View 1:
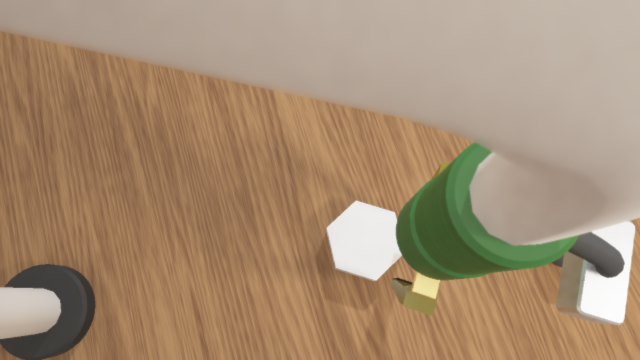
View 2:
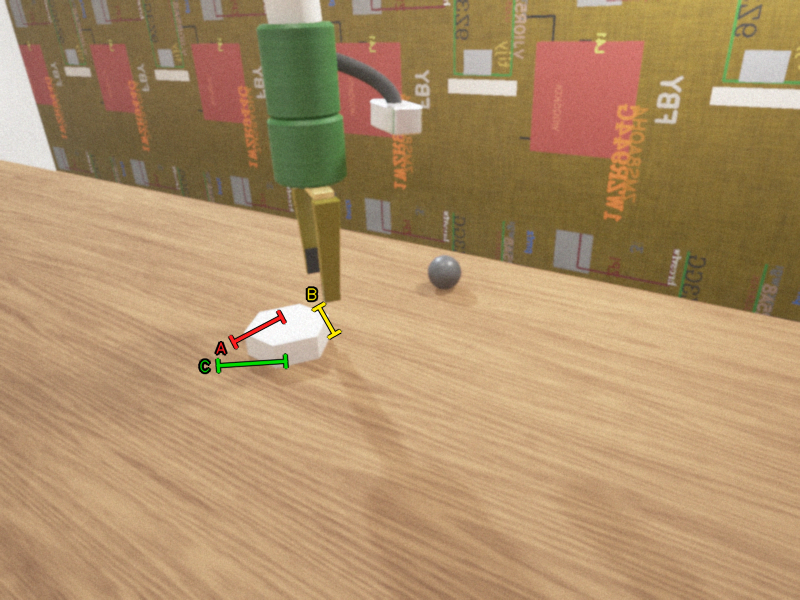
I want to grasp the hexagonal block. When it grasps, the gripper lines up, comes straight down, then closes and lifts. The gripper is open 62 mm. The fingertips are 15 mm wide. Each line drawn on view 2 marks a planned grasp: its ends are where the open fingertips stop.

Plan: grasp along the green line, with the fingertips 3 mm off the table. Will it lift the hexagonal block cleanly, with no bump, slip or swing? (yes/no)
no
